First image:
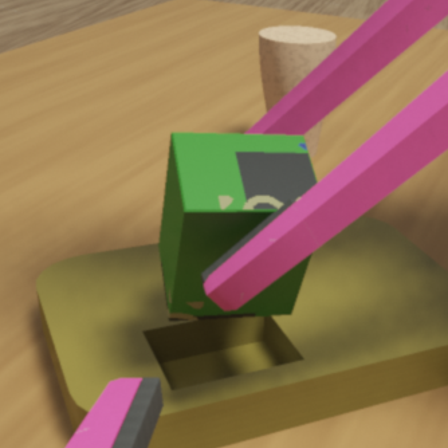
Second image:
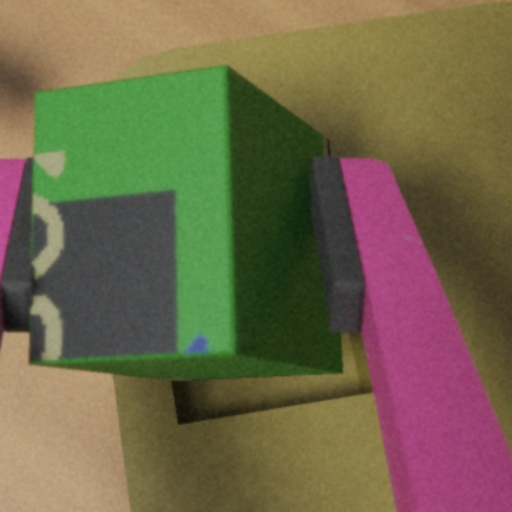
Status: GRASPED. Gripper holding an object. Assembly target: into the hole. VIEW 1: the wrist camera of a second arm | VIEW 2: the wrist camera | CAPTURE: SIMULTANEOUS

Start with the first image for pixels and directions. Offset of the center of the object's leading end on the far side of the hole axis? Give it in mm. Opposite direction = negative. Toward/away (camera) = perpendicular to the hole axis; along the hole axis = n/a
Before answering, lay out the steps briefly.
The first image: bottom at (224, 280), hole at (222, 345)
The second image: bottom at (252, 260), hole at (254, 286)
Let g be the gap along the axis, d the offset away from the first image's camera, and s the offset to the right in the first image
s ≈ 0.6 mm
In the first image it looks 10.6 mm out along the axis: 0.83 g + 0.56 d = 10.6
In the second image it looks -0.8 mm across the axis (right is positive): 0.99 d + 0.11 s = -0.8
Solving: g = 13.4 mm, d = -0.9 mm
=> -0.9
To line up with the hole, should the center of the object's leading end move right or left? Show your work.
Bottom at (224, 280), hole at (222, 345)
Gap along the axis ≈ 13.3 mm
Pushed straight in, it lands at (225, 347)
Its miss has a component of 3.6 px right
Scale that way ≈ 5.81 px/mm
Offset = 3.6 / 5.81 = 0.6 mm
=> Left
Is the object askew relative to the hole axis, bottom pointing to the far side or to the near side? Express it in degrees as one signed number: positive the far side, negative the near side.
22
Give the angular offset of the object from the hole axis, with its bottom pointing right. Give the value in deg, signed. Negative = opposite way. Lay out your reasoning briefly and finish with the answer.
Bottom at (224, 280)
20 mm back along its center line: (242, 196)
If it were straight, that would be at (221, 167)
The difference has a component of 19.5 px right
At about 6.73 px/mm, that's 19.5 / 6.73 = 2.9 mm
Its top leans asin(2.9 / 20) = 8° that way, so its bottom points left
=> -8
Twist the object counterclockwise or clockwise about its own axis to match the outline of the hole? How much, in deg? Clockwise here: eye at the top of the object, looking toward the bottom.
9 degrees counterclockwise
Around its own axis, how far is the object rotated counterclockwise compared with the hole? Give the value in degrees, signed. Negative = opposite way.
-9
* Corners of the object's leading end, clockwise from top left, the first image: (158, 246), (273, 244), (291, 315), (168, 322)
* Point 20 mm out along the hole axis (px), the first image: (219, 242)
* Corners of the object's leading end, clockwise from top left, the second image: (170, 159), (330, 140), (344, 373), (173, 381)
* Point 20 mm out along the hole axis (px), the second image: (267, 236)
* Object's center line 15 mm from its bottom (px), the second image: (185, 235)
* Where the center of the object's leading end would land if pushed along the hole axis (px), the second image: (245, 291)
